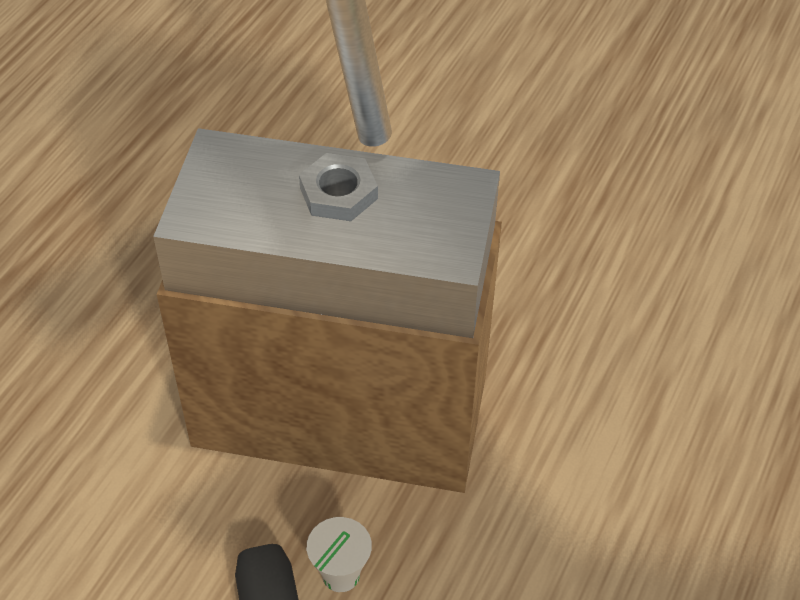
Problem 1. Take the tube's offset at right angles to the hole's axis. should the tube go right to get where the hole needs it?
no
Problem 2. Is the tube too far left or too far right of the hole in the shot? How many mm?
Right, 10.8 mm
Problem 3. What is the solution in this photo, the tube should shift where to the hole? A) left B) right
A
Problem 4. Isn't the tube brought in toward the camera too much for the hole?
No
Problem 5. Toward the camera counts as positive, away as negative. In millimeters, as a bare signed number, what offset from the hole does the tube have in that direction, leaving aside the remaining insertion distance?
-16.5
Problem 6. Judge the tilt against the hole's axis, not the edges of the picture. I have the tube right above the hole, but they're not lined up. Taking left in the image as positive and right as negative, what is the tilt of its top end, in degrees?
8°
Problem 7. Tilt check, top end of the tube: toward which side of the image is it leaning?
Left
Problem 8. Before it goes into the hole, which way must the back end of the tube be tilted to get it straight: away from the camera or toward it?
The back end must be tilted 3° away from the camera.
